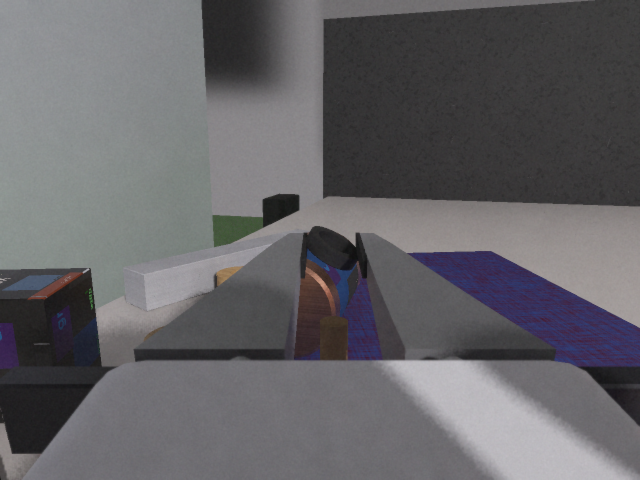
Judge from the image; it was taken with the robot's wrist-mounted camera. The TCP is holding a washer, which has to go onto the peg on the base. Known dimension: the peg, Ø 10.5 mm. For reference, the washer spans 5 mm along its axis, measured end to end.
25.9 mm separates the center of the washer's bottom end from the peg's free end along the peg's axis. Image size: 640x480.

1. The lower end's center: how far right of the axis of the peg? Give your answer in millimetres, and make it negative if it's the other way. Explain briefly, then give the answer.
Lower end at (328, 253), peg at (333, 321)
Gap along the axis ≈ 25.9 mm
Pushed straight on, it lands at (328, 321)
Its miss has a component of 5.4 px left
Scale that way ≈ 2.69 px/mm
Offset = 5.4 / 2.69 = 2.0 mm
Answer: -2.0
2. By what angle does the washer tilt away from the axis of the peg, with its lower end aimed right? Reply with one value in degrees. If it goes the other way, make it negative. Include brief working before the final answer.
Lower end at (328, 253)
10 mm back along its center line: (342, 231)
If it were straight, that would be at (328, 226)
The difference has a component of 14.0 px right
At about 2.83 px/mm, that's 14.0 / 2.83 = 4.9 mm
Its upper end leans asin(4.9 / 10) = 29° that way, so its lower end points left
Answer: -29
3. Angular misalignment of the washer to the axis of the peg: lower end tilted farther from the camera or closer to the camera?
Farther
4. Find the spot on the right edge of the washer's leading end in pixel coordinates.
(352, 266)
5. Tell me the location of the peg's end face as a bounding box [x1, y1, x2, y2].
[319, 316, 347, 327]
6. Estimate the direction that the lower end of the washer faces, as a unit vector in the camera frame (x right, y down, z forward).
[-0.49, 0.81, 0.33]
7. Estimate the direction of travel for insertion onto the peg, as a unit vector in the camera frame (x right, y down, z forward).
[0.00, 0.98, 0.22]
